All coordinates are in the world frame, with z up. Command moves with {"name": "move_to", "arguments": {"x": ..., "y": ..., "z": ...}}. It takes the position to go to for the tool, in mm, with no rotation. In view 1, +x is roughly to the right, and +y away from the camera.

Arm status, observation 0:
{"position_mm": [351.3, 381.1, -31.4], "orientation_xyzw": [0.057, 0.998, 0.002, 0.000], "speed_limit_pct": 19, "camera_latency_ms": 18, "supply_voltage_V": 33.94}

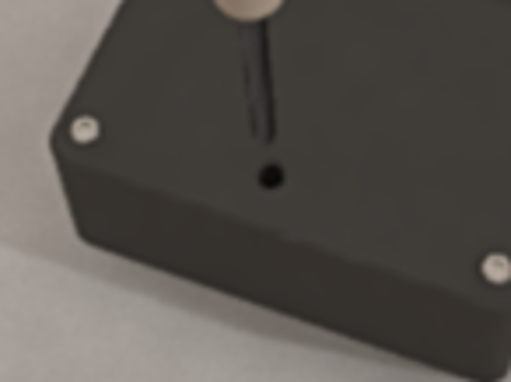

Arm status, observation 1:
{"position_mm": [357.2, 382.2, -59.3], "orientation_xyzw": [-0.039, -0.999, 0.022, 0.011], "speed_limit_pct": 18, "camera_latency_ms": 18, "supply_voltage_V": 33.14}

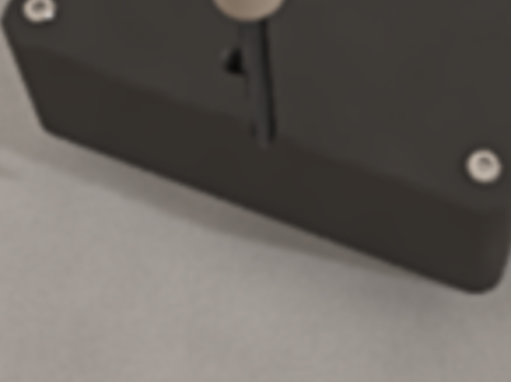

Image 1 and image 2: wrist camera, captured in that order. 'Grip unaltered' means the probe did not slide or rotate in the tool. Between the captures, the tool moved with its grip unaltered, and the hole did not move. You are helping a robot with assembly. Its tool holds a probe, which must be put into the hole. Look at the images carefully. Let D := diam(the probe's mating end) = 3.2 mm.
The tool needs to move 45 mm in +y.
{"name": "move_to", "arguments": {"x": 357.2, "y": 427.2, "z": -59.3}}
